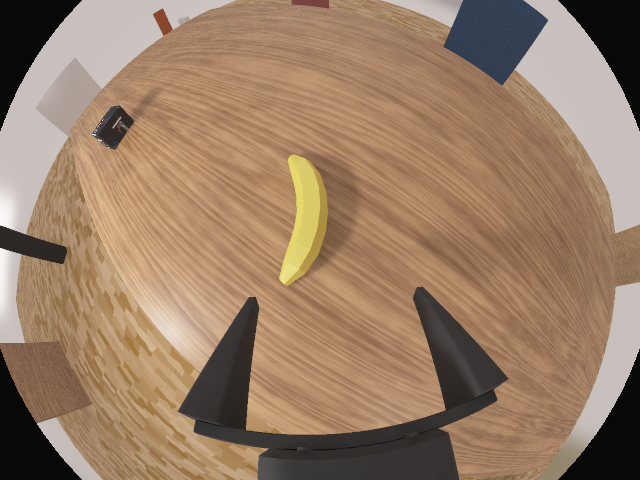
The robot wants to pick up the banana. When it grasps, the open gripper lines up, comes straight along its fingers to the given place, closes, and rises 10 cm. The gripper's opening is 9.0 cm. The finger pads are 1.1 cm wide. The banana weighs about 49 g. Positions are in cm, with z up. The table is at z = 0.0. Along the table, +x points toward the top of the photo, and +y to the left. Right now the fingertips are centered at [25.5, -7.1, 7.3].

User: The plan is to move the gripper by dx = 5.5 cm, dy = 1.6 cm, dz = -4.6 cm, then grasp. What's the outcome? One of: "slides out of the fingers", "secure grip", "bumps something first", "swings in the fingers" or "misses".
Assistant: misses

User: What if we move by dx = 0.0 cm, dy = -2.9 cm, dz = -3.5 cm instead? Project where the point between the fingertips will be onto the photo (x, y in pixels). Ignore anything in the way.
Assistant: [374, 295]

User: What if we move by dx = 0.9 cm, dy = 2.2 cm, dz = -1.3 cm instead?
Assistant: [301, 283]
